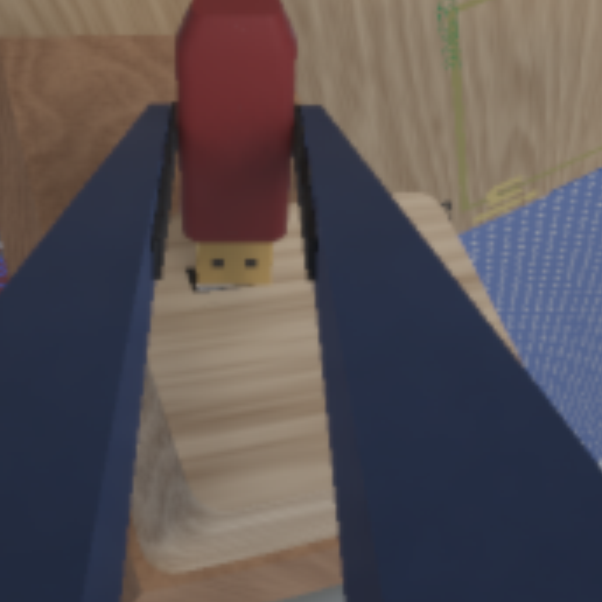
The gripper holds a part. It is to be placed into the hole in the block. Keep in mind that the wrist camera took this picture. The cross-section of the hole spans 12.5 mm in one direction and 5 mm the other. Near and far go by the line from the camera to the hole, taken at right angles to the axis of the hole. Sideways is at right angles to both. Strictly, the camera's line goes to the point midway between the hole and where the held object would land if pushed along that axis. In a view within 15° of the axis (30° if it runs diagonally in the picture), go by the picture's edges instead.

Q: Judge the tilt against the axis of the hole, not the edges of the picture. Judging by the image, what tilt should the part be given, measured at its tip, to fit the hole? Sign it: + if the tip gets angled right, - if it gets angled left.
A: -18°

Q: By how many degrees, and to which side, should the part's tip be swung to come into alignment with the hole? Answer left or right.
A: 18 degrees, left

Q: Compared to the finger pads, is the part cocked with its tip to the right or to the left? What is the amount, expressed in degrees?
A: 0 degrees

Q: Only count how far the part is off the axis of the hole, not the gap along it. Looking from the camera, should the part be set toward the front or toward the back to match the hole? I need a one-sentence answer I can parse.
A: It should be set toward the back.

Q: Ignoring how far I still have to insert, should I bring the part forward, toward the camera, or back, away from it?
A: I should bring it back.

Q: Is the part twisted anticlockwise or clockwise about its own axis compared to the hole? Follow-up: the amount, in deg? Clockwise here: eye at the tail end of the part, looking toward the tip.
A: 20 degrees clockwise

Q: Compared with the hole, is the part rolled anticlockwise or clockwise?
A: Clockwise
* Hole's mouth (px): (223, 276)
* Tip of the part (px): (234, 276)
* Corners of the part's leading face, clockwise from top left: (198, 265), (270, 266), (271, 286), (197, 286)
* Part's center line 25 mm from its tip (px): (235, 164)
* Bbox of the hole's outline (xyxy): [184, 260, 261, 293]
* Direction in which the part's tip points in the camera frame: [-0.01, 0.81, 0.59]
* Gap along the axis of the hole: 4 mm
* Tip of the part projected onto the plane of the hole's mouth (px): (227, 288)
